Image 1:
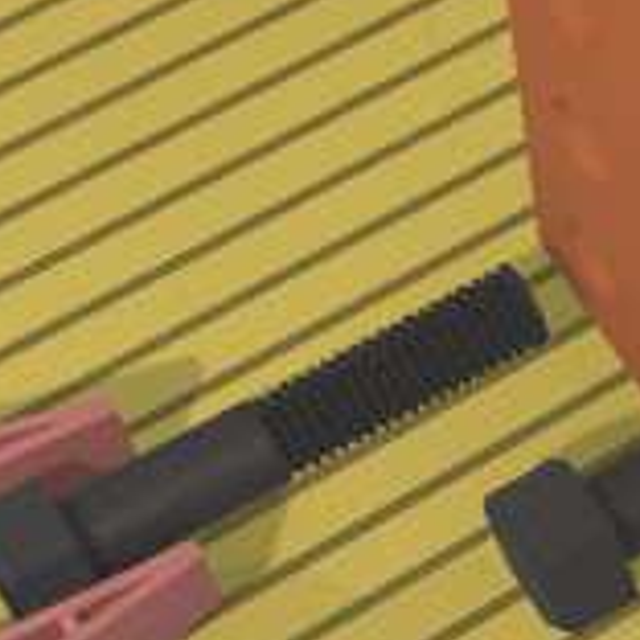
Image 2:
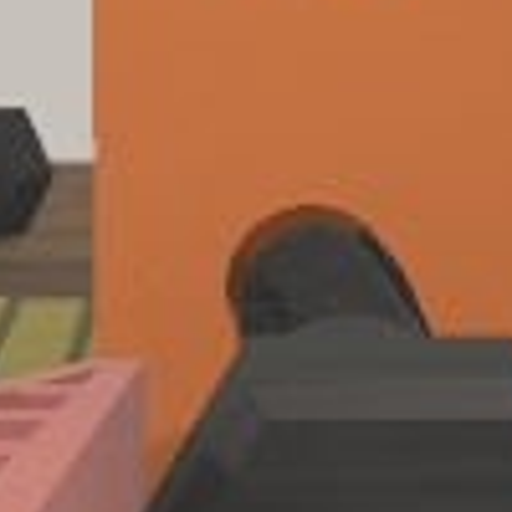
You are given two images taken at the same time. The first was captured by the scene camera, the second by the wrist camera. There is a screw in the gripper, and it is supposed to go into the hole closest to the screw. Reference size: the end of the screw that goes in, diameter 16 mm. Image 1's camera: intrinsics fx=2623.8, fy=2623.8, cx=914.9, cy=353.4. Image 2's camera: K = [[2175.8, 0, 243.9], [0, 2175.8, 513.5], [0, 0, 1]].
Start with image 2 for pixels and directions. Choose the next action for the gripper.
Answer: Move the screw 1 mm left and 1 mm down in the image. Then slide it straight in.
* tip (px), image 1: (527, 302)
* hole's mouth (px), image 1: (592, 263)
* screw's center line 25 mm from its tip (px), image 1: (395, 372)
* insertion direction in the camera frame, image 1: [0.83, -0.47, 0.30]
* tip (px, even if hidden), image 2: (324, 306)
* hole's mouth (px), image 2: (310, 290)
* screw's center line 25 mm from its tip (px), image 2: (335, 359)
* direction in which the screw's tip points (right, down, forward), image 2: [0.00, -0.26, 0.97]
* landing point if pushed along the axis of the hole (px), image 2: (319, 284)
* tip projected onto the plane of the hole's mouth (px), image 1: (594, 265)
